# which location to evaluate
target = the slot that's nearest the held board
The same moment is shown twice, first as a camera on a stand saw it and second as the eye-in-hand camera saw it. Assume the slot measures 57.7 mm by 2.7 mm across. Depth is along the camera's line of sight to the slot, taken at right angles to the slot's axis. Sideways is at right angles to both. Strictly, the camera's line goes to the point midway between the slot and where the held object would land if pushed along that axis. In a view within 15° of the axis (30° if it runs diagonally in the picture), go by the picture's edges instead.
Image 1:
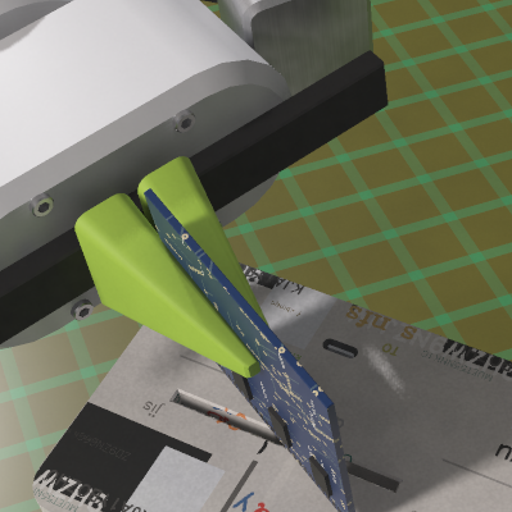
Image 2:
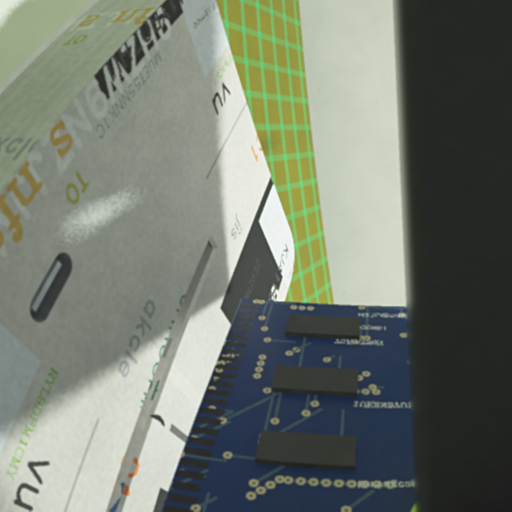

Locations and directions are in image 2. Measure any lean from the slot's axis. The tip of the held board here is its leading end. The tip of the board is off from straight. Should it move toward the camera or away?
away

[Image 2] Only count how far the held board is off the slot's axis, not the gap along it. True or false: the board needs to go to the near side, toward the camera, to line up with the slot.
True

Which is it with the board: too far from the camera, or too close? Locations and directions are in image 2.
Too far from the camera, 2.0 mm.

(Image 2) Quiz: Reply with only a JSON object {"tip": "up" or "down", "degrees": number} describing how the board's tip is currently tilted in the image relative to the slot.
{"tip": "down", "degrees": 4}

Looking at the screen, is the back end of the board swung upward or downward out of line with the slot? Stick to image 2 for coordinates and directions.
upward
